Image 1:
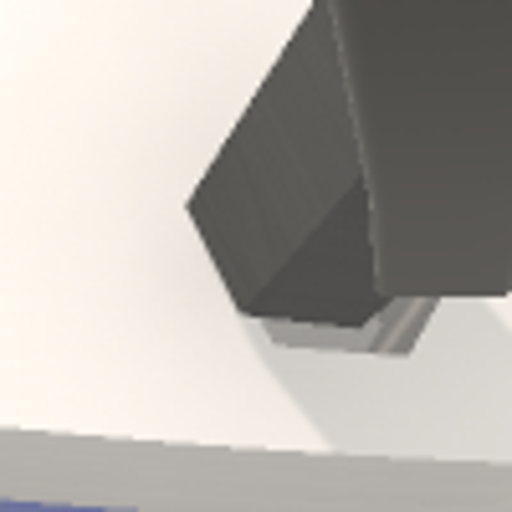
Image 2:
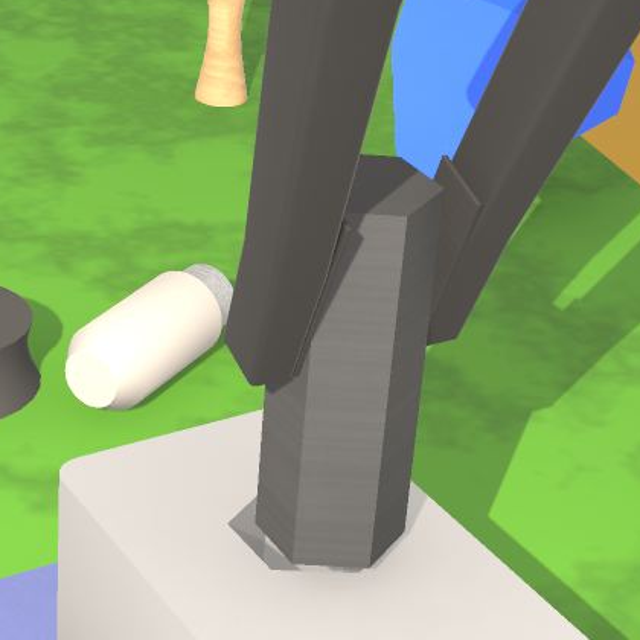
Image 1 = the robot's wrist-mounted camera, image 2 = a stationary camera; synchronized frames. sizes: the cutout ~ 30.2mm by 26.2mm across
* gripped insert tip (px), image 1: (303, 222)
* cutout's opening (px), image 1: (340, 237)
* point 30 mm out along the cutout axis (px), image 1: (439, 130)
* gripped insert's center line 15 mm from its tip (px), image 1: (346, 170)
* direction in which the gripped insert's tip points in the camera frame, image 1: [-0.35, 0.44, 0.83]
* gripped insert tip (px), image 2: (329, 527)
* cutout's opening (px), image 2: (312, 527)
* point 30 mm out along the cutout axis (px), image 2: (325, 381)
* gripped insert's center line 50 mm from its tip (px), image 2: (354, 273)
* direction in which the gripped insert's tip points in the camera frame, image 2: [-0.08, 0.89, 0.46]
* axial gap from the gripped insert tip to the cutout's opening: 3.3 mm
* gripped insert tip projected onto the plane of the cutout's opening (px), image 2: (328, 543)
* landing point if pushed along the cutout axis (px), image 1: (294, 232)
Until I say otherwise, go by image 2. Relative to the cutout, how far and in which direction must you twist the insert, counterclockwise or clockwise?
Twist it 2° counterclockwise.
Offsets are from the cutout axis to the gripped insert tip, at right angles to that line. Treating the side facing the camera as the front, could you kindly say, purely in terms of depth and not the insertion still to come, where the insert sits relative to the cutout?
In front of it
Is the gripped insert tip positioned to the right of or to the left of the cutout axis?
right
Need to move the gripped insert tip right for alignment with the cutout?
no
